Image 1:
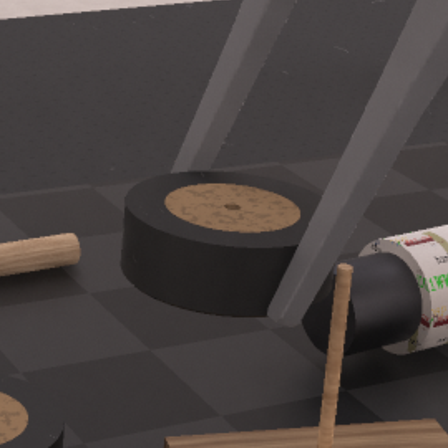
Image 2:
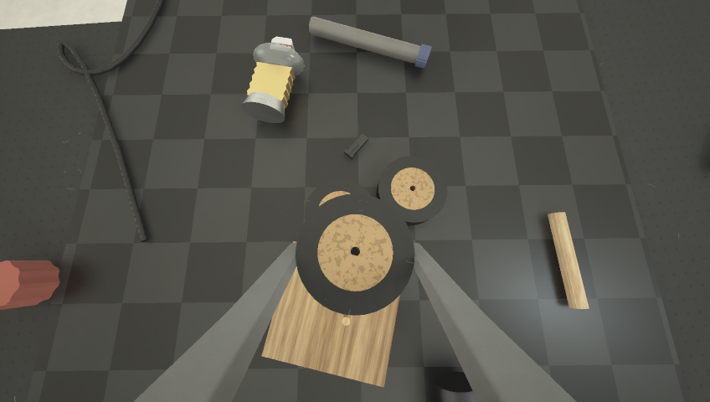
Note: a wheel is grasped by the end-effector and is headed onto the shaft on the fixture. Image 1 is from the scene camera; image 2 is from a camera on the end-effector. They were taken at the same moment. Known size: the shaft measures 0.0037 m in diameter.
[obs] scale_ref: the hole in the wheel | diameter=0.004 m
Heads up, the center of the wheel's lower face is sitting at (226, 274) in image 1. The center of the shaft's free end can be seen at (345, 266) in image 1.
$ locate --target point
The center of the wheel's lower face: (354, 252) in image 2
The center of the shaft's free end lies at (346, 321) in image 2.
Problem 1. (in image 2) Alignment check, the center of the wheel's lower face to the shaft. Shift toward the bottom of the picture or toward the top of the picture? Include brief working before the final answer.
Leading end at (354, 252), shaft at (346, 321)
Gap along the axis ≈ 0.7 mm
Pushed straight on, it lands at (354, 252)
Its miss has a component of 69.0 px toward the top of the picture
Scale that way ≈ 2.22 px/mm
Offset = 69.0 / 2.22 = 31.1 mm
So: Down
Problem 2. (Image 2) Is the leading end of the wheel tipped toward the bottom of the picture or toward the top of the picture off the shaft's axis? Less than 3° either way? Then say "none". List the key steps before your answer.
Leading end at (354, 252)
10 mm back along its center line: (355, 251)
If it were straight, that would be at (354, 251)
The difference has a component of 0.4 px toward the bottom of the picture
At about 2.28 px/mm, that's 0.4 / 2.28 = 0.2 mm
Its back end leans asin(0.2 / 10) = 1° that way, so its leading end points toward the top of the picture
So: none
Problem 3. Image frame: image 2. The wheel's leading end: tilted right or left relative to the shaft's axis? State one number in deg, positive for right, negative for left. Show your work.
Leading end at (354, 252)
10 mm back along its center line: (355, 251)
If it were straight, that would be at (354, 251)
The difference has a component of 0.4 px right
At about 2.24 px/mm, that's 0.4 / 2.24 = 0.2 mm
Its back end leans asin(0.2 / 10) = 1° that way, so its leading end points left
So: -1
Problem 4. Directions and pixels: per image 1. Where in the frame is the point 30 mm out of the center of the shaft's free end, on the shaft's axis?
(358, 150)
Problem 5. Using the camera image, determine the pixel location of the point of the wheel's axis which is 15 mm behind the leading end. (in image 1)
(231, 214)
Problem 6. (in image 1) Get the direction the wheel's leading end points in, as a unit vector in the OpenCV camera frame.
[-0.08, 0.96, 0.26]
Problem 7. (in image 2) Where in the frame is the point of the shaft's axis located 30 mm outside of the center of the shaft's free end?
(343, 341)
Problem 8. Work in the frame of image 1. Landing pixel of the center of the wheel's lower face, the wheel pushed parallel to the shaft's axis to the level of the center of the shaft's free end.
(225, 277)
